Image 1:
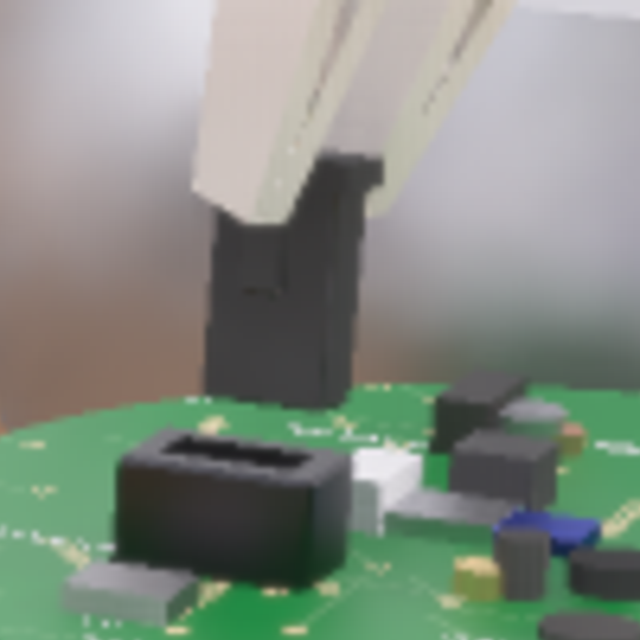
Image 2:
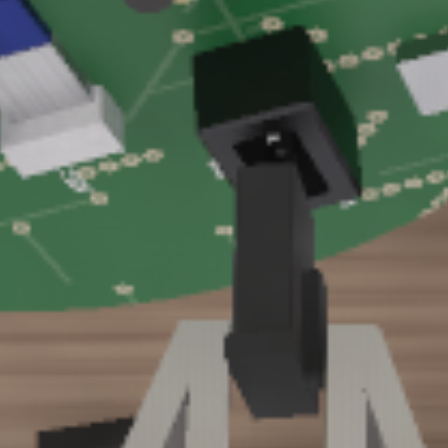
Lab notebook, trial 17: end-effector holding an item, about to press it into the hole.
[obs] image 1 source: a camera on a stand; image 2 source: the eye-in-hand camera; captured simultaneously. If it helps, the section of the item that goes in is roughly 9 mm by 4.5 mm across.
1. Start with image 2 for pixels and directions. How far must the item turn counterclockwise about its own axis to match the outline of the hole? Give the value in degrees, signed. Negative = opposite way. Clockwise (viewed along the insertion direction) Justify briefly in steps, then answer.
Across its leading end, its midline runs from (246, 195) to (305, 190)
Matched to the hole, that would run from (247, 198) to (304, 188)
So it's rolled about 9° clockwise
=> 9

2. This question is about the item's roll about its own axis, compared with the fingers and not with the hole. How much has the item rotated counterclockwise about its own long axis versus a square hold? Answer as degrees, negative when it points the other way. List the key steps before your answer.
Across its leading end, its midline runs from (246, 195) to (305, 190)
Square in the fingers, that would run from (246, 192) to (305, 193)
So it's rolled about 11° counterclockwise
=> 11

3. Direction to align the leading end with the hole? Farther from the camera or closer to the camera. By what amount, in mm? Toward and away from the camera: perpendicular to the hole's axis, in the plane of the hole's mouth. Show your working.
Image 2: leading end at (275, 193), hole at (282, 168)
Image 1: leading end at (274, 402), hole at (236, 453)
Let g be the gap along the axis, d the offset away from image 2's camera, and s the offset to the right in image 2
s ≈ -0.7 mm
In image 2 it looks 1.8 mm out along the axis: 0.82 g + 0.57 d = 1.8
In image 1 it looks 2.2 mm across the axis (right is positive): -0.82 d - 0.57 s = 2.2
Solving: g = 3.7 mm, d = -2.2 mm
=> 2.2 mm farther

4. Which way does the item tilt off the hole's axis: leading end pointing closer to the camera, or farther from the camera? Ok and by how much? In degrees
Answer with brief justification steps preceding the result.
Leading end at (275, 193)
10 mm back along its center line: (274, 310)
If it were straight, that would be at (285, 306)
The difference has a component of 3.7 px farther from the camera
At about 6.91 px/mm, that's 3.7 / 6.91 = 0.5 mm
Its tail end leans asin(0.5 / 10) = 3° that way, so its leading end points closer to the camera
=> 3 deg closer
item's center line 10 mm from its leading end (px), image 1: (287, 249)
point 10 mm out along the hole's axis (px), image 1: (248, 304)
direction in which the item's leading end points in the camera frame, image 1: [-0.04, 0.95, 0.31]
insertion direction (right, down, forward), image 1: [-0.02, 0.92, 0.40]
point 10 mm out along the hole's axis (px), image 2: (291, 278)
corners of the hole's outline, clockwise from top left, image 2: (230, 143), (293, 127), (332, 192), (272, 207)
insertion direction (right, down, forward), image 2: [-0.07, -0.89, 0.44]
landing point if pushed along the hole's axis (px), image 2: (272, 152)
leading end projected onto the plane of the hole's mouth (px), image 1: (270, 458)

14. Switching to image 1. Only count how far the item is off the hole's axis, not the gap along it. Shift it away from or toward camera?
Away
